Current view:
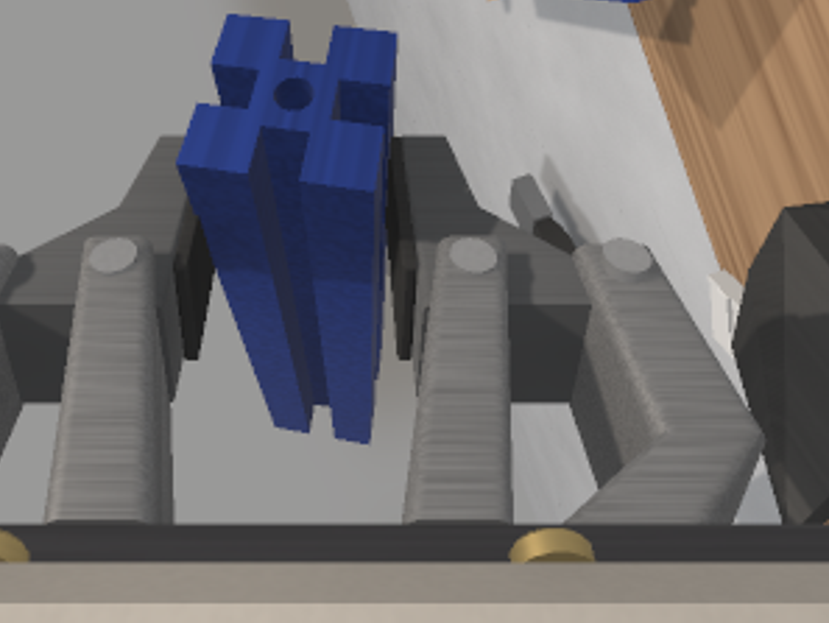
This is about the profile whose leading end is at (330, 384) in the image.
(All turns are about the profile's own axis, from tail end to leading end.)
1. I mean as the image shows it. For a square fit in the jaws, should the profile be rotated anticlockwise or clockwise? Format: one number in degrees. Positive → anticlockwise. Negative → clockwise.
+10
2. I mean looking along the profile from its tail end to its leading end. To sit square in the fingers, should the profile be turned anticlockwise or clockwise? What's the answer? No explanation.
anticlockwise
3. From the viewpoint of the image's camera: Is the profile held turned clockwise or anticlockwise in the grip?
clockwise
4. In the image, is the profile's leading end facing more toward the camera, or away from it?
away
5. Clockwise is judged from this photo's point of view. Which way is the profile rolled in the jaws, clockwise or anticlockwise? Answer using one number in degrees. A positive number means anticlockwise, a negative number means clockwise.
-10
